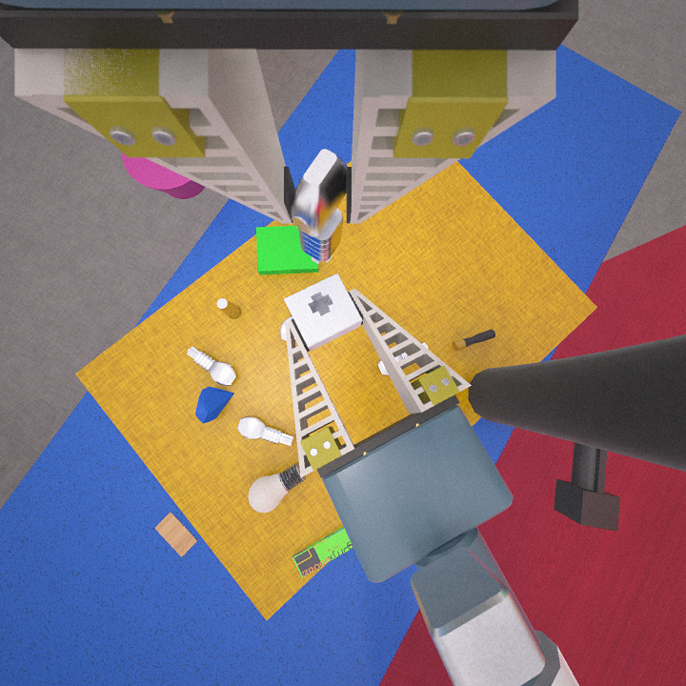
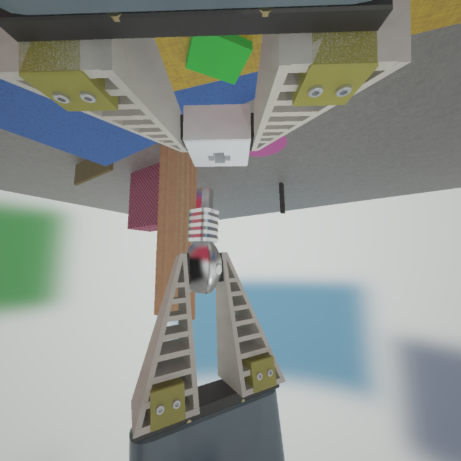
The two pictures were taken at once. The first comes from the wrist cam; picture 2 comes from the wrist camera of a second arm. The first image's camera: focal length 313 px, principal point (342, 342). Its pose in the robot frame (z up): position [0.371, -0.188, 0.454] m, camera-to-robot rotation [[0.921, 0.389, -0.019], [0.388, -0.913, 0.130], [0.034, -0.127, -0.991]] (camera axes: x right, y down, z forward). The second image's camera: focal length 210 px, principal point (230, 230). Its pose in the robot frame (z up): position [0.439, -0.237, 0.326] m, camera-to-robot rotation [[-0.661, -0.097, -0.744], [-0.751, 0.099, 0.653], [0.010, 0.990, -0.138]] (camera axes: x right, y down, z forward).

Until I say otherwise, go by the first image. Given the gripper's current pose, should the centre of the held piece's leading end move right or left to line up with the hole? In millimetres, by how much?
Left, 3.8 mm
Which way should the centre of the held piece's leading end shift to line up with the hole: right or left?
Left
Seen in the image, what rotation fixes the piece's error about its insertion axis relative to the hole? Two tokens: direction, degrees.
clockwise 31.5
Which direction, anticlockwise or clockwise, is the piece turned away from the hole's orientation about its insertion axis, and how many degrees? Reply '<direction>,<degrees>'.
anticlockwise,31.5
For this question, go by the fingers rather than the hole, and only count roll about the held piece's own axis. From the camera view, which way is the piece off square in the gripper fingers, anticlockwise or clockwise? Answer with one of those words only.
clockwise
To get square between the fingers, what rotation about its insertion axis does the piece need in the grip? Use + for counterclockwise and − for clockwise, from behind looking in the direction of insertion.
31.3°
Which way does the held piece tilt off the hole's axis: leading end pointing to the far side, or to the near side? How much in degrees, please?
Far side, 0.6°
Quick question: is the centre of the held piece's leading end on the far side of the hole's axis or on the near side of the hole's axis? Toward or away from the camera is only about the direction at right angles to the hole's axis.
Far side
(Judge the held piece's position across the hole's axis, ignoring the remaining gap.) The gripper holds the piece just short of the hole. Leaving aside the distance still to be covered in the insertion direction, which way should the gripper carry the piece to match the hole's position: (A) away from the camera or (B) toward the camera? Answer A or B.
B
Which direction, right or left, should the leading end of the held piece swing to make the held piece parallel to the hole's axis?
Right
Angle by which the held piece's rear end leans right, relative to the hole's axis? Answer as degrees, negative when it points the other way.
2.0
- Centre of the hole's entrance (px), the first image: (320, 303)
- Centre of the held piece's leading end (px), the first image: (321, 254)
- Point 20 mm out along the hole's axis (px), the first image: (319, 294)
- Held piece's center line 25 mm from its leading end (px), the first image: (320, 234)
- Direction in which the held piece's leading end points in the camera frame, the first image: [-0.07, 0.13, 0.99]
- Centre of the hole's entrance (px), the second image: (219, 158)
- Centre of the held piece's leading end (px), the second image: (205, 190)
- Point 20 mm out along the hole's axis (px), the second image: (219, 187)
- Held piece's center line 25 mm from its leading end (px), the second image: (203, 222)
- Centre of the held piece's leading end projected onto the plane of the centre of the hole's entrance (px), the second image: (205, 172)
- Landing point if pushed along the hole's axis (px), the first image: (321, 263)
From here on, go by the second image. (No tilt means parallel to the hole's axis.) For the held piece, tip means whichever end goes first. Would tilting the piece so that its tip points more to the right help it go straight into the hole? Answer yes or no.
no
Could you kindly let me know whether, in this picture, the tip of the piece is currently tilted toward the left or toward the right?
The tip is tilted toward the right.
